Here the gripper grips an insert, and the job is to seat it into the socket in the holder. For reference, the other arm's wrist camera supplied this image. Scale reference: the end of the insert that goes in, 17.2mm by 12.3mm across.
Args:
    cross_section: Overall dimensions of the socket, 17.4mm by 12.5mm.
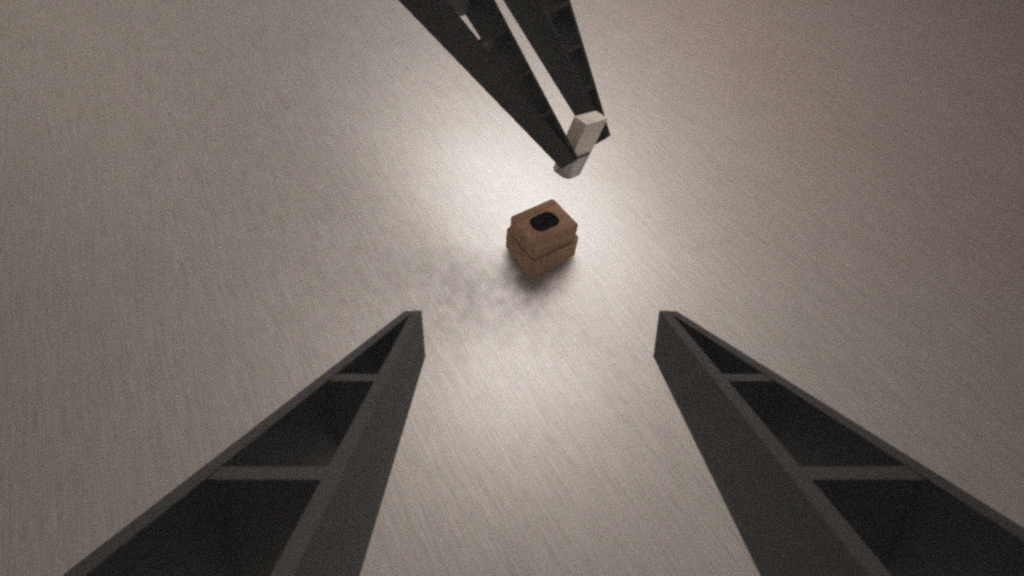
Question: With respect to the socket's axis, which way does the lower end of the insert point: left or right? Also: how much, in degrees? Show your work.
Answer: Lower end at (566,171)
30 mm back along its center line: (590,120)
If it were straight, that would be at (575,123)
The difference has a component of 14.6 px right
At about 2.04 px/mm, that's 14.6 / 2.04 = 7.2 mm
Its back end leans asin(7.2 / 30) = 14° that way, so its lower end points left
Answer: Left, 14°
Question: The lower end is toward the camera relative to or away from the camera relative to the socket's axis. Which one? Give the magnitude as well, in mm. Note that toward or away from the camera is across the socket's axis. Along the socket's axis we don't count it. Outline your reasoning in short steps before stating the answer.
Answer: Lower end at (566,171), socket at (544,221)
Gap along the axis ≈ 29.7 mm
Pushed straight in, it lands at (559,210)
Its miss has a component of 12.7 px away from the camera
Scale that way ≈ 1.23 px/mm
Offset = 12.7 / 1.23 = 10.3 mm
Answer: Away, 10.3 mm
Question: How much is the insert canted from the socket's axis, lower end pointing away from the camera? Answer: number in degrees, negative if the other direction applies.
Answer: -13
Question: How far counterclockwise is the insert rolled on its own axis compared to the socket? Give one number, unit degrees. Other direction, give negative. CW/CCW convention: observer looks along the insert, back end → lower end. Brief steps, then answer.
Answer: Across its lower end, its midline runs from (558,165) to (574,177)
Matched to the socket, that would run from (560,165) to (572,177)
So it's rolled about 15° counterclockwise
Answer: 15
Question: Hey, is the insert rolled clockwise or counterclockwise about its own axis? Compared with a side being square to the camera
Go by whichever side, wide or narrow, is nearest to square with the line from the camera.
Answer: Clockwise
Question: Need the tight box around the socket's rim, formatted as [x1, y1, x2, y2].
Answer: [529, 211, 559, 231]
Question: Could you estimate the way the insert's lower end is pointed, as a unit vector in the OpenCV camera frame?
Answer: [-0.32, 0.68, 0.66]
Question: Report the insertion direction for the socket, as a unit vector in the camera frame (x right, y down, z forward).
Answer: [-0.05, 0.58, 0.81]
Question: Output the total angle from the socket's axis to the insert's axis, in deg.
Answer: 19°
